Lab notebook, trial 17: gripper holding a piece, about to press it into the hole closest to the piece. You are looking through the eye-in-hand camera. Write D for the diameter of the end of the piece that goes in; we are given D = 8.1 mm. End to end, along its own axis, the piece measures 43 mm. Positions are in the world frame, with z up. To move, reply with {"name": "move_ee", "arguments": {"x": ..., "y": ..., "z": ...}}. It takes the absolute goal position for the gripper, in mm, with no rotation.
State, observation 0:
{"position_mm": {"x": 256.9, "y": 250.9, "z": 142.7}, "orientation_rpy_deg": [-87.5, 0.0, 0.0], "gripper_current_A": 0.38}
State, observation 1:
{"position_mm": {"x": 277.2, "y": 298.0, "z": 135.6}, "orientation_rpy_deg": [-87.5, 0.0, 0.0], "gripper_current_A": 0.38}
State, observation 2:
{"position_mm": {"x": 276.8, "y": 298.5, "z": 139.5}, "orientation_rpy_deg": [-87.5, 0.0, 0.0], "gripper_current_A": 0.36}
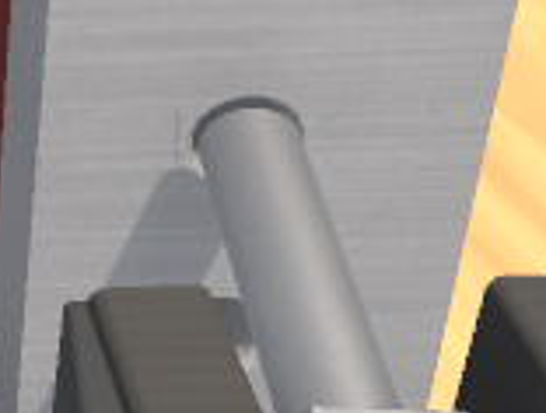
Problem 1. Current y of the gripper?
298.5

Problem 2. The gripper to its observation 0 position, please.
{"name": "move_ee", "arguments": {"x": 256.9, "y": 250.9, "z": 142.7}}

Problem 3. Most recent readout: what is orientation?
[-87.5, 0.0, 0.0]
